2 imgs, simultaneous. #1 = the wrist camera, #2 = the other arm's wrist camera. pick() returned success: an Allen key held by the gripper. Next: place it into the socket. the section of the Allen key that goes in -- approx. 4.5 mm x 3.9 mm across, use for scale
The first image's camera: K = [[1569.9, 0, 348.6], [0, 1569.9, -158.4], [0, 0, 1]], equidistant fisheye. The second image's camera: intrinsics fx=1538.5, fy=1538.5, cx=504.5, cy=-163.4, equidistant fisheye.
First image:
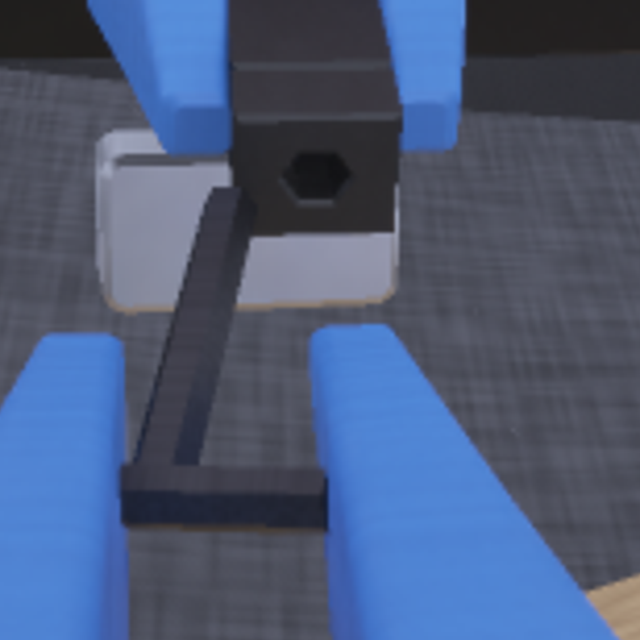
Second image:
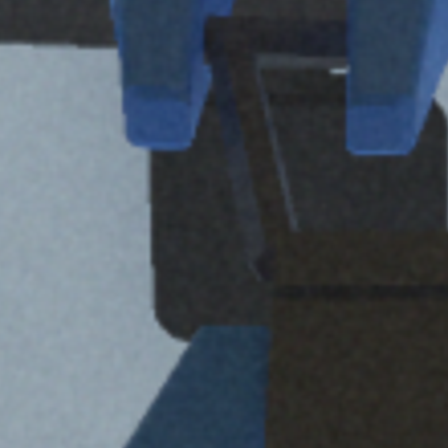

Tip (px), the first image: (231, 204)
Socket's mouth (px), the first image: (316, 179)
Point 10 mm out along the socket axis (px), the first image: (327, 261)
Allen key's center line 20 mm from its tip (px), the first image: (187, 376)
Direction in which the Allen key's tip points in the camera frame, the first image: [0.09, -0.41, 0.91]
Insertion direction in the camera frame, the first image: [-0.09, -0.44, 0.90]
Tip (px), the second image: (277, 264)
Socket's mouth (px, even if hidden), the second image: (369, 289)
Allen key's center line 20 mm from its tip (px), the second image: (244, 112)
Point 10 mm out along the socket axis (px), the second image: (369, 204)
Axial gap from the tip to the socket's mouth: 0.5 mm
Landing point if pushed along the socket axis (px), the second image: (277, 268)
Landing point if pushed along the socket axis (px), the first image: (231, 200)

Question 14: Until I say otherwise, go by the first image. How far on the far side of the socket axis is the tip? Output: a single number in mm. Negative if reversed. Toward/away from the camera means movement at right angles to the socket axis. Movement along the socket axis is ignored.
1.4

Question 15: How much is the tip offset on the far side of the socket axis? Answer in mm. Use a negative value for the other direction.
1.4

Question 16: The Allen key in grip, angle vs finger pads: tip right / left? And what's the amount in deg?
10.8° right

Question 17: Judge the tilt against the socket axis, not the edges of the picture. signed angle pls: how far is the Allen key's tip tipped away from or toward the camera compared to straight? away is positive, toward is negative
+1.9°
